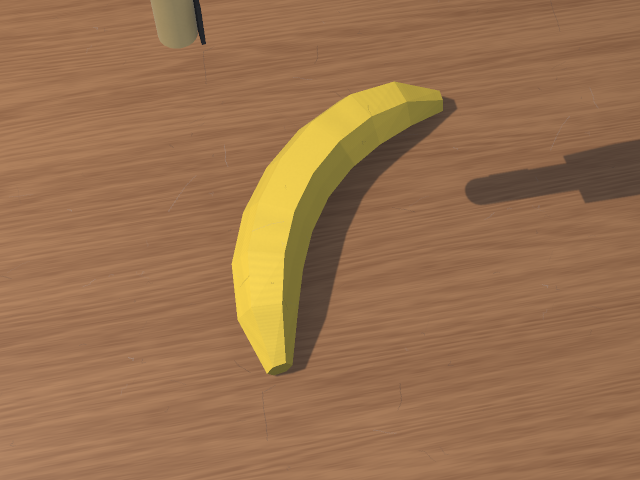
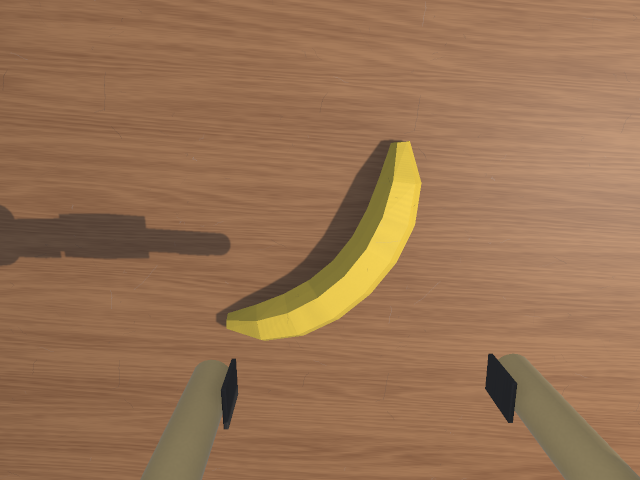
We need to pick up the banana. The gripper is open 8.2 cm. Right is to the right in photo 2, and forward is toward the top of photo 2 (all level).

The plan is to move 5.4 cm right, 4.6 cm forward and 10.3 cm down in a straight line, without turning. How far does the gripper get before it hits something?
All the way
